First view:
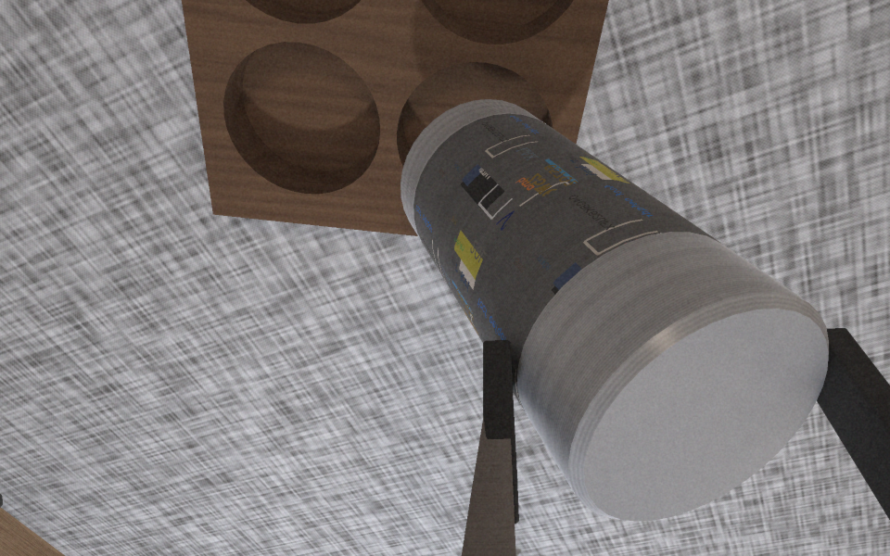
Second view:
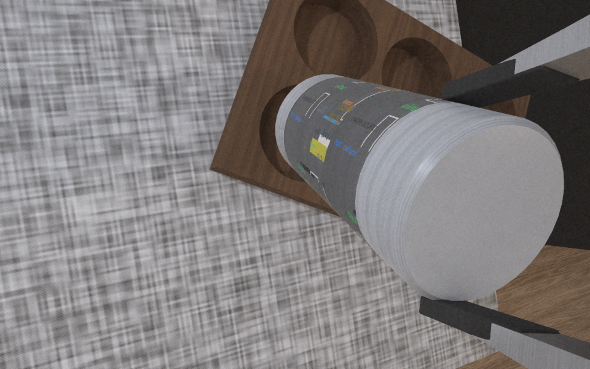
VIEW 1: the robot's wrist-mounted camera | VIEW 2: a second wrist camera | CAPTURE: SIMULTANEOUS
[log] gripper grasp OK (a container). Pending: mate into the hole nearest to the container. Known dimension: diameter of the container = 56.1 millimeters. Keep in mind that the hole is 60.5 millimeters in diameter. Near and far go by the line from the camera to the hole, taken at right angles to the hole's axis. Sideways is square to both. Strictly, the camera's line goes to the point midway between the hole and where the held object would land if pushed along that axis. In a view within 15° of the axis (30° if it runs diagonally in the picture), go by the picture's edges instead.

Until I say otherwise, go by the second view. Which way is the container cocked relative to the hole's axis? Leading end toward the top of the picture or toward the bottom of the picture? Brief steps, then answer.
Leading end at (323, 126)
50 mm back along its center line: (365, 150)
If it were straight, that would be at (374, 107)
The difference has a component of 36.8 px toward the bottom of the picture
At about 2.31 px/mm, that's 36.8 / 2.31 = 15.9 mm
Its back end leans asin(15.9 / 50) = 19° that way, so its leading end points toward the top of the picture
Answer: Up
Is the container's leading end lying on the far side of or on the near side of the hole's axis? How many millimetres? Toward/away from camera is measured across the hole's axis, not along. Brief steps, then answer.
The second view: leading end at (323, 126), hole at (306, 133)
The first view: leading end at (476, 178), hole at (474, 142)
Let g be the gap along the axis, d the offset away from the second view's camera, and s the offset downward in the second view
s ≈ 0.0 mm
In the second view it looks 10.0 mm out along the axis: 0.42 g + 0.91 d = 10.0
In the first view it looks 12.3 mm out along the axis: 0.38 g - 0.75 d - 0.54 s = 12.3
Solving: g = 28.3 mm, d = -2.1 mm
Answer: 2.1 mm to the near side
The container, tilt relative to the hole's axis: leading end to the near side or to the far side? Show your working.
Leading end at (323, 126)
50 mm back along its center line: (365, 150)
If it were straight, that would be at (374, 107)
The difference has a component of 17.4 px to the near side
At about 1.98 px/mm, that's 17.4 / 1.98 = 8.8 mm
Its back end leans asin(8.8 / 50) = 10° that way, so its leading end points to the far side
Answer: Far side
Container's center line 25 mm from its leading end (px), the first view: (504, 207)
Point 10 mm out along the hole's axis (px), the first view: (474, 152)
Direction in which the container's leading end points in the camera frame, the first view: [-0.31, -0.51, 0.80]
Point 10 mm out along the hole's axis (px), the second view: (313, 130)
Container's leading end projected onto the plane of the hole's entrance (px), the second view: (303, 134)
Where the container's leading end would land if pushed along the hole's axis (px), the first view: (477, 146)
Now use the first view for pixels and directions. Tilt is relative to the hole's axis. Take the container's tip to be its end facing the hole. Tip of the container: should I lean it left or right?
Right.
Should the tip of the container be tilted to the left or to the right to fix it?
The tip should be tilted to the right.
